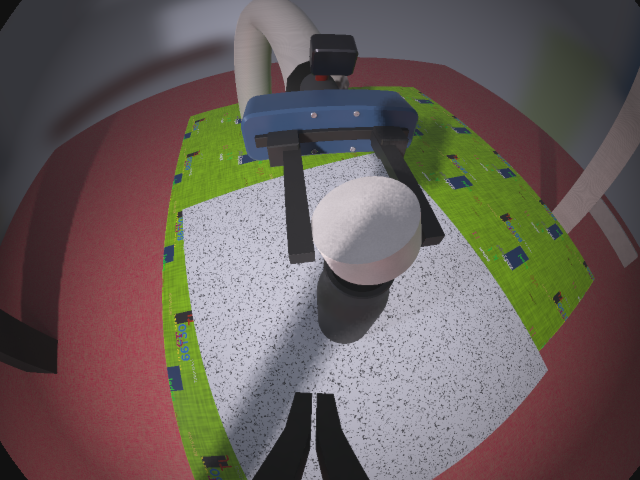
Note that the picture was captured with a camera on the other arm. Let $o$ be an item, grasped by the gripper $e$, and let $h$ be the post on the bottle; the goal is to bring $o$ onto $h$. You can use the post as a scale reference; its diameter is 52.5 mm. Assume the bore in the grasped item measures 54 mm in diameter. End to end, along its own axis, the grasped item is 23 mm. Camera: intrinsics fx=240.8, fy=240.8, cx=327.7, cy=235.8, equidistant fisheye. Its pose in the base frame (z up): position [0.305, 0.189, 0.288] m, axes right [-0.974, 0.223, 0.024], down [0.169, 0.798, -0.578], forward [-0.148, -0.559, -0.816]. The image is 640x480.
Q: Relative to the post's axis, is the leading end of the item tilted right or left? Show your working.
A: Leading end at [371, 239]
20 mm back along its center line: [364, 217]
If it were straight, that would be at [378, 217]
The difference has a component of 13.4 px left
At about 1.98 px/mm, that's 13.4 / 1.98 = 6.8 mm
Its upper end leans asin(6.8 / 20) = 20° that way, so its leading end points right
So: right
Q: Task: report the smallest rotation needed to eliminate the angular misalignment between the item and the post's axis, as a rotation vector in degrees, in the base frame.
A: [-6, -19, 0]
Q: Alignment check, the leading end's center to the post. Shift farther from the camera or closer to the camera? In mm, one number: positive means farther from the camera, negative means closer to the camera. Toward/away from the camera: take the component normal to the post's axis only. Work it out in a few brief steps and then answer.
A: Leading end at [371, 239], post at [361, 263]
Gap along the axis ≈ 36.7 mm
Pushed straight on, it lands at [362, 269]
Its miss has a component of 5.1 px closer to the camera
Scale that way ≈ 1.24 px/mm
Offset = 5.1 / 1.24 = 4.1 mm
So: 4.1
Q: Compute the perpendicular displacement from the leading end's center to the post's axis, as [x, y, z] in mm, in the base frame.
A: [-0.3, -4.6, 0.0]
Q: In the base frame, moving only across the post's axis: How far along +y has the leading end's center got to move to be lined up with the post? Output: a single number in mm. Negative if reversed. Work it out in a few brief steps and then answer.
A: Move right ≈ -2.1 mm, along [-0.85, 0.53, 0.00]
Move farther from the camera ≈ 4.1 mm, along [-0.53, -0.85, 0.00]
y: -2.1 × 0.53 + 4.1 × -0.85 = -4.6 mm
So: -4.6
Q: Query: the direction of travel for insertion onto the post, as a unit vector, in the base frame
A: [0.00, 0.00, -1.00]
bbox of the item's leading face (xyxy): [325, 203, 421, 285]
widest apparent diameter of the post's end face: 71 px
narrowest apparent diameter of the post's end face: 61 px
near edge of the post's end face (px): [351, 295]
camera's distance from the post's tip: 17.0 cm
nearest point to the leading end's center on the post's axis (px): [369, 233]
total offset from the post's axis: 4.6 mm
